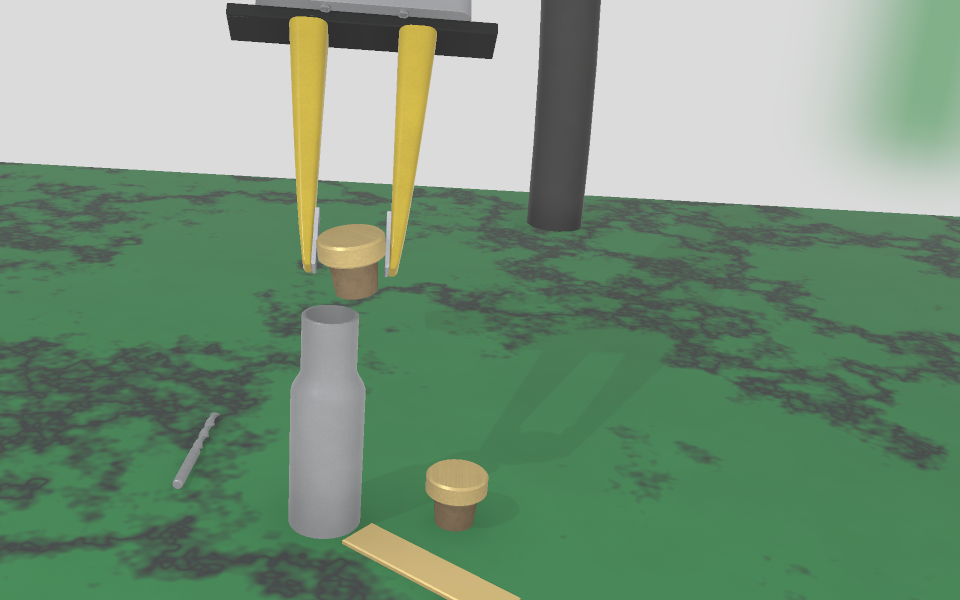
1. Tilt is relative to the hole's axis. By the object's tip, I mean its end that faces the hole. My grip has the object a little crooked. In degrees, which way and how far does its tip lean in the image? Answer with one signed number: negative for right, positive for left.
-8°
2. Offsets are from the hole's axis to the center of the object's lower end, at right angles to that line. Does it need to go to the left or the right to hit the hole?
left
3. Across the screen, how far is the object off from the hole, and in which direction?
10.4 mm to the right
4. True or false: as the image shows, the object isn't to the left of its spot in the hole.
True
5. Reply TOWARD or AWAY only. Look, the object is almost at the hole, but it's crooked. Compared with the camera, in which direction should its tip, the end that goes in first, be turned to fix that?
TOWARD
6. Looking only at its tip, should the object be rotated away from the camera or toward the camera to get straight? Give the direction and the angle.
Toward the camera, 5°
